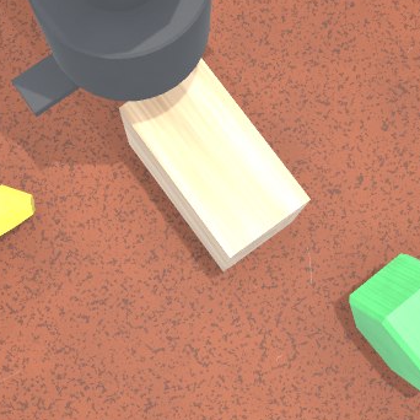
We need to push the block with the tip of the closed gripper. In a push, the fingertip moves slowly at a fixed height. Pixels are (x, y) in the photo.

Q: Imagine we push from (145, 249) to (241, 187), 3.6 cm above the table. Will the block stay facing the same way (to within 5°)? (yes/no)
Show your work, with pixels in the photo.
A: In the photo, it goes mostly right.
The center of mass is at (211, 169).
The push's line passes below the center of mass.
Pushing right, below the center of mass, turns it counterclockwise.
Answer: no
